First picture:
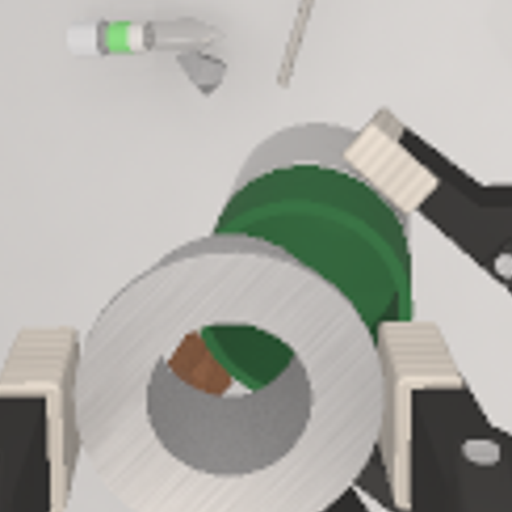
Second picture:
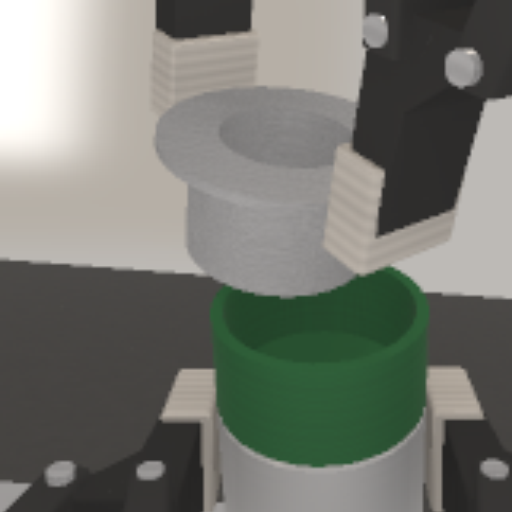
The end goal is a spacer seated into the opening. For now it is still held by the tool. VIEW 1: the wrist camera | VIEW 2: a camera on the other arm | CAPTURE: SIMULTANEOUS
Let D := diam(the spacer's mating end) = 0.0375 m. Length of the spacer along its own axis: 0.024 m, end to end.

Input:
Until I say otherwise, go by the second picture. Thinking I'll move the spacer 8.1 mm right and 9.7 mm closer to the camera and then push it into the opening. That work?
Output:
Not yet. Tilt the spacer's back end 7° left and 7° farther from the camera, pivoting on its leading end. Then make that move, and push it straight in.
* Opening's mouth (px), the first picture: x=300, y=305
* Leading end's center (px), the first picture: x=228, y=329
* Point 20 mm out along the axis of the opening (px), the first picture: x=289, y=361
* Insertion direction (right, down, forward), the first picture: [0.16, -0.21, 0.97]
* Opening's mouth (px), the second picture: x=319, y=304
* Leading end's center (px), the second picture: x=277, y=239
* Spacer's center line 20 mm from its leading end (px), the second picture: x=286, y=153
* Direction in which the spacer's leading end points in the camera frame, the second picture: [-0.11, 0.91, 0.40]
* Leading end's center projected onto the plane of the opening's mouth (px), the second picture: x=278, y=280
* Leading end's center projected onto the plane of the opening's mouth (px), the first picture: x=236, y=304
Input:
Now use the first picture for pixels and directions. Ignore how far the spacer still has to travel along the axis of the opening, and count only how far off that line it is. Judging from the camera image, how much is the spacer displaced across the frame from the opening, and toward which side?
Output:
12.1 mm toward the left
